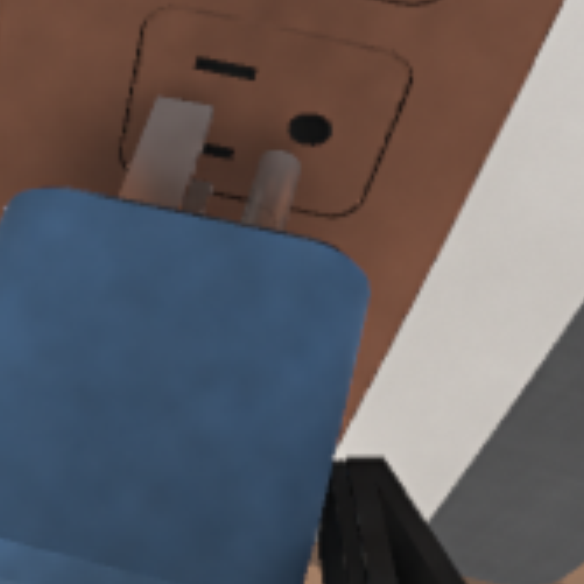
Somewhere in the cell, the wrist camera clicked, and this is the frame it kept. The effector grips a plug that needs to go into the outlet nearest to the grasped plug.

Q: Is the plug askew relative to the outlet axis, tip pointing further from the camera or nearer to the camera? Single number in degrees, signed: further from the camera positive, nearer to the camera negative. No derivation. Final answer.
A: -4

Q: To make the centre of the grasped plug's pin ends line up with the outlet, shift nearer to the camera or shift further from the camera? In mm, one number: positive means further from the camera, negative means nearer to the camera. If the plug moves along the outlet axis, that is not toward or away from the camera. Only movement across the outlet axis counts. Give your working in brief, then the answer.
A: Tip at (230, 151), outlet at (259, 119)
Gap along the axis ≈ 3.2 mm
Pushed straight in, it lands at (232, 132)
Its miss has a component of 15.9 px further from the camera
Scale that way ≈ 6.4 px/mm
Offset = 15.9 / 6.4 = 2.5 mm
Final answer: -2.5

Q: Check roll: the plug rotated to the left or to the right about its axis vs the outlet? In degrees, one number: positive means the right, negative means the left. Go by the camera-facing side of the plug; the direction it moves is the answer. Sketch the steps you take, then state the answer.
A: Across its tip, its midline runs from (160, 137) to (301, 165)
Matched to the outlet, that would run from (160, 130) to (299, 173)
So it's rolled about 9° to the left
Final answer: -9

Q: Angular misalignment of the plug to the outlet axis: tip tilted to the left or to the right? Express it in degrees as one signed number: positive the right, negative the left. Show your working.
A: Tip at (230, 151)
50 mm back along its center line: (100, 549)
If it were straight, that would be at (181, 550)
The difference has a component of 81.6 px to the left
At about 11.16 px/mm, that's 81.6 / 11.16 = 7.3 mm
Its rear end leans asin(7.3 / 50) = 8° that way, so its tip points to the right
Final answer: 8
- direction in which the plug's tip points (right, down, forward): [0.27, -0.83, 0.49]
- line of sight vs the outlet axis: 42 degrees
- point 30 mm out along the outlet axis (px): (238, 328)
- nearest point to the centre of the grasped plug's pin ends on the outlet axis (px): (257, 138)
